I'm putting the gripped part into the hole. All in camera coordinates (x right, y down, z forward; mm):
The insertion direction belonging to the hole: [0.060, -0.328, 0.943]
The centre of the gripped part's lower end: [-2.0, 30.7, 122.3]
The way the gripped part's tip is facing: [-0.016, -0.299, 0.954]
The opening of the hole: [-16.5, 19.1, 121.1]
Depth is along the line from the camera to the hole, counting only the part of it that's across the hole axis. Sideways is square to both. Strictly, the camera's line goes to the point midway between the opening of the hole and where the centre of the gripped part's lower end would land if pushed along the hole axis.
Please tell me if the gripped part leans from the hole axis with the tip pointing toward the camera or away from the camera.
Away
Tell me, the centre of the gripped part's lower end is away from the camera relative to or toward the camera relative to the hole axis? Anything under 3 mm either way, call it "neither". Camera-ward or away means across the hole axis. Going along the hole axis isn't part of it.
Away
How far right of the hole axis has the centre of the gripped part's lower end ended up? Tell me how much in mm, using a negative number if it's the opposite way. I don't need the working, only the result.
+16.9
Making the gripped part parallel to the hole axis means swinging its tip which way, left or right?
Right
